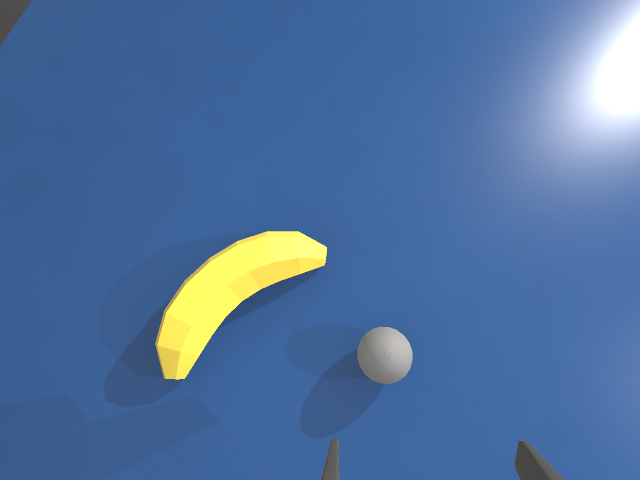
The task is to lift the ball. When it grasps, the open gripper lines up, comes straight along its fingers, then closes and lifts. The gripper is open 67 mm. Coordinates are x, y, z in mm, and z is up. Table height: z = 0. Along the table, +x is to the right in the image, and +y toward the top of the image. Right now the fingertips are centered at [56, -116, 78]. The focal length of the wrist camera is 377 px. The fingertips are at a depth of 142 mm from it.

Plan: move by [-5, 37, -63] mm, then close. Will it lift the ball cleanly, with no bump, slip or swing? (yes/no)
yes
